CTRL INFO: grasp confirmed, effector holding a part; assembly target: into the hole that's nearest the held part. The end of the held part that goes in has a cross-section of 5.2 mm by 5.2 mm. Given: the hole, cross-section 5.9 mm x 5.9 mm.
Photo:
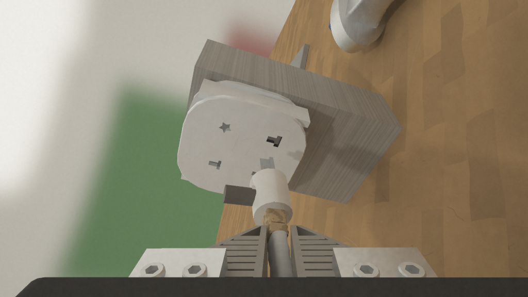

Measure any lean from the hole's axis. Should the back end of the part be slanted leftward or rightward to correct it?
It should be slanted leftward.
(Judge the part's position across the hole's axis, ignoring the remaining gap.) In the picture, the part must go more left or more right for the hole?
More right
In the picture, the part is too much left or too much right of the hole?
Too much left
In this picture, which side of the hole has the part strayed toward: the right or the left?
It has strayed toward the left.
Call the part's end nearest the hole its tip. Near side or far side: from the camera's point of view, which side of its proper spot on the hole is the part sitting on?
Far side
